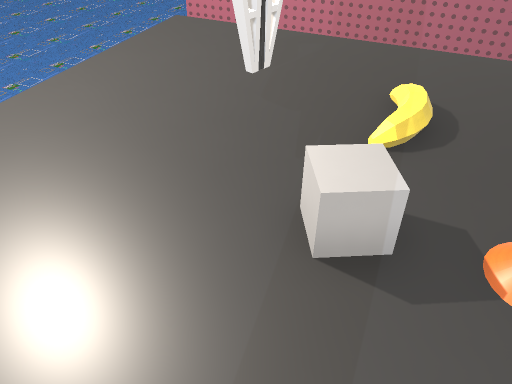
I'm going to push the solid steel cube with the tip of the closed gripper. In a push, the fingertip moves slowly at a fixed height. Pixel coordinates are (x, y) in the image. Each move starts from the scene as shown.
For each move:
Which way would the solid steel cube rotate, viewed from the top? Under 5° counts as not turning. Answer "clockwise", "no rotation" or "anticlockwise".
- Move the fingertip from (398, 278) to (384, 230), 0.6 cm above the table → anticlockwise
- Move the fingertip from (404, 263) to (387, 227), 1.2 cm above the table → anticlockwise
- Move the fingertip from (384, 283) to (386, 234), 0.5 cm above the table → anticlockwise
